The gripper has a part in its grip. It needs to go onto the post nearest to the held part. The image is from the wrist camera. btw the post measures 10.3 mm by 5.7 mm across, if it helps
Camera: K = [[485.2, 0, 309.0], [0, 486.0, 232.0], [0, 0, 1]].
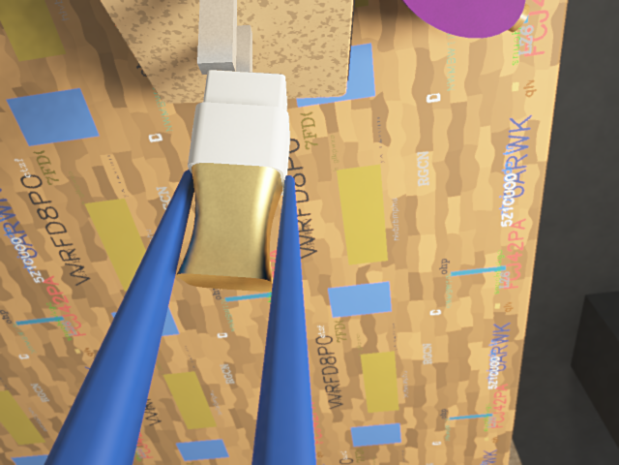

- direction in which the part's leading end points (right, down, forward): [0.06, -0.96, 0.26]
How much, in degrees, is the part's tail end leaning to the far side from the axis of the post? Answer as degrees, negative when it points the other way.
0.9
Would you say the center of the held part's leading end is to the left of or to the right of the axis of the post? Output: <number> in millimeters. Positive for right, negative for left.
10
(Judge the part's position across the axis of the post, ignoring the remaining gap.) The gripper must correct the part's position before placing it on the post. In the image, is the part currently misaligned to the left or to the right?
To the right
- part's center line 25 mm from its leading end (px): (240, 167)
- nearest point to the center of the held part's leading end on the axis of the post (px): (216, 91)
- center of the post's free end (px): (216, 68)
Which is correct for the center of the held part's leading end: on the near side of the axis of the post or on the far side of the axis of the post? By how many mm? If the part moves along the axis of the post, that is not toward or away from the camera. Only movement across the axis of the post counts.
3 mm to the near side
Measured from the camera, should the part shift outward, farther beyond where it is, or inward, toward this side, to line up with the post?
Outward
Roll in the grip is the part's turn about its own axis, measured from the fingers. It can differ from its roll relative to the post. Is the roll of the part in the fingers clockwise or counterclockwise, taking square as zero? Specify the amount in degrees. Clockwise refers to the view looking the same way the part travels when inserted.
0.0 degrees
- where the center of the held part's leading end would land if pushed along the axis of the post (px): (249, 65)
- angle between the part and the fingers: 18.9 degrees
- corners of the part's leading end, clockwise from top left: (206, 68), (285, 73), (287, 105), (217, 101)
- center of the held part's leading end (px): (249, 88)
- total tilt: 5.1 degrees
